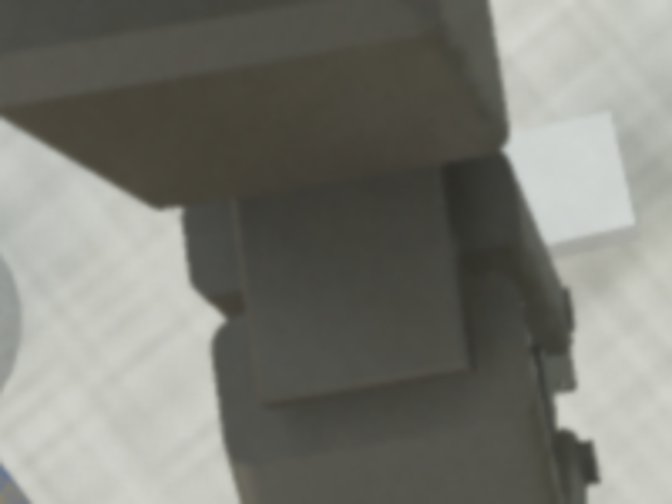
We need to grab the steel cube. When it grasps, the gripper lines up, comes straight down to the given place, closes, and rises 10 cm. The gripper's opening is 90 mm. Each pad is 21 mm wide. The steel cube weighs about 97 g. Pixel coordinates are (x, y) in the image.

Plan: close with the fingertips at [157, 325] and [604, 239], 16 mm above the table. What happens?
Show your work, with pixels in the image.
Way in: a finger hits the steel cube at [635, 224].
Answer: A finger hits the steel cube on the way in.
